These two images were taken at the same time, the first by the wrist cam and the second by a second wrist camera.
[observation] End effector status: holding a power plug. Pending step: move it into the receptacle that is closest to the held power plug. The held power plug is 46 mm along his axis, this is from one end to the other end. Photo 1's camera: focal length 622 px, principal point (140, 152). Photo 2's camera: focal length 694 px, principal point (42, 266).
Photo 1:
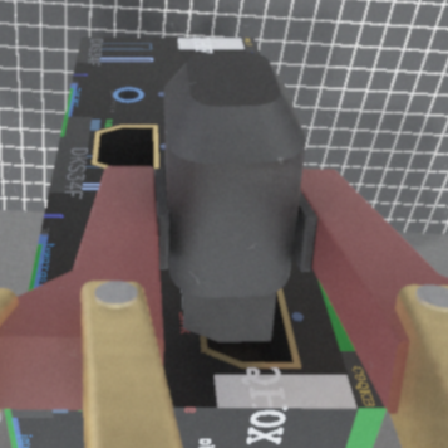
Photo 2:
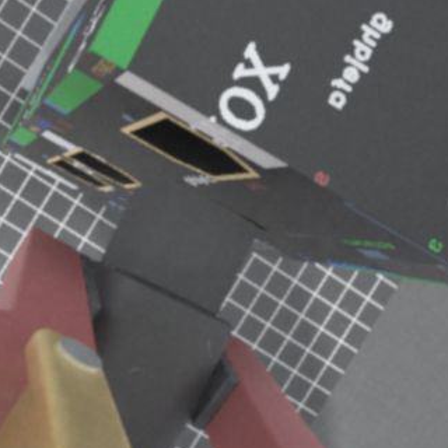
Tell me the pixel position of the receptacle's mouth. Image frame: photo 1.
(243, 317)

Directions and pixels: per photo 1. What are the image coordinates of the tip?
(221, 298)

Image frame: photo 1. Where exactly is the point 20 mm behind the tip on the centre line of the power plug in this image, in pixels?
(225, 216)

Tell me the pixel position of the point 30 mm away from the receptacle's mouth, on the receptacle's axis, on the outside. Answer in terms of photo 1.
(259, 196)

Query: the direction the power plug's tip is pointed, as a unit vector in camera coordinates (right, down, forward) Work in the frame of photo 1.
[0.04, 0.83, 0.56]

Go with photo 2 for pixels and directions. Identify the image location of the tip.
(197, 204)

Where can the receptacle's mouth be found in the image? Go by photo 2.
(188, 150)

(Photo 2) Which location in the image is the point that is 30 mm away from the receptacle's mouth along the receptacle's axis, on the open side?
(96, 324)

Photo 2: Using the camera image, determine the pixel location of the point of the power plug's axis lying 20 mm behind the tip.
(140, 323)

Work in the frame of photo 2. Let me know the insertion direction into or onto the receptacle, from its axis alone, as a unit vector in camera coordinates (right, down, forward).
[0.47, -0.88, -0.02]

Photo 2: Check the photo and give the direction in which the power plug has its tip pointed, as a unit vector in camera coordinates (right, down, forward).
[0.43, -0.90, -0.02]

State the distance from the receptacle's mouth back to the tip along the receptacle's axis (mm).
6.7

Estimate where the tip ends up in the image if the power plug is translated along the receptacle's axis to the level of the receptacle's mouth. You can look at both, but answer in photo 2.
(218, 165)

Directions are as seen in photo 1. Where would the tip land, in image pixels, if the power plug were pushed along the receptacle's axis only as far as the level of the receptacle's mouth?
(219, 322)

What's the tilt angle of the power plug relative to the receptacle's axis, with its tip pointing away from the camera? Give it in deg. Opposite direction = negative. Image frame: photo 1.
1

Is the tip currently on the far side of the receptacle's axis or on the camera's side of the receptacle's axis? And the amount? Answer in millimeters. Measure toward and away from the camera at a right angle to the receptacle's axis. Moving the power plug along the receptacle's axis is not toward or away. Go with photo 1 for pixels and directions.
2.2 mm to the camera's side

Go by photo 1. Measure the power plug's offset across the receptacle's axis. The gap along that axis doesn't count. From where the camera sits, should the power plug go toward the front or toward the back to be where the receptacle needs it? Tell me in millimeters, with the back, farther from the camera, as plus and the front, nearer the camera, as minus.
+2.2 mm

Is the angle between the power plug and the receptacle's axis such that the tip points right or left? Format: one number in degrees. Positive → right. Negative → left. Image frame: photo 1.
2

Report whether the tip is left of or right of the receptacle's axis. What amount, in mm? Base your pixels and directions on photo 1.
4.5 mm left

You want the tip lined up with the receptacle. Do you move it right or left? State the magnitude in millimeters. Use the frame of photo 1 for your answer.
4.5 mm right
